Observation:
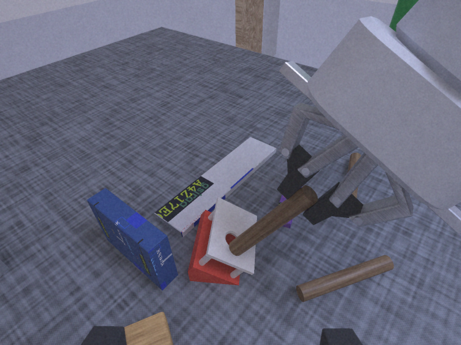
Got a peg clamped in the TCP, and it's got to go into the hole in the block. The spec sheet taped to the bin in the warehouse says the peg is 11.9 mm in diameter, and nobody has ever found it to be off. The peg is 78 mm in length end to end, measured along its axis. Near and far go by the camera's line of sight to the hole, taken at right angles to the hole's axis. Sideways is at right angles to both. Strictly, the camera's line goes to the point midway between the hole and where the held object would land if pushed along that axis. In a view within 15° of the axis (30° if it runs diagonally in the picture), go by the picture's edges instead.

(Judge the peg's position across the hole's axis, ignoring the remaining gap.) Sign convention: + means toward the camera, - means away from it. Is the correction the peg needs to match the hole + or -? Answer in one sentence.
The correction is -.
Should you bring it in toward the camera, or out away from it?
Out away from it
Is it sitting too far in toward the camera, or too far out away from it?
Too far in toward the camera
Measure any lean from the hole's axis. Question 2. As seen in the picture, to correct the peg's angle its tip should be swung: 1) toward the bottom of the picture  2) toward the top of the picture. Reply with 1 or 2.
1
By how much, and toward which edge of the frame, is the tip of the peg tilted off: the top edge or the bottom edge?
2.4° toward the top edge
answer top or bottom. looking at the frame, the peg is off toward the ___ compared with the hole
bottom
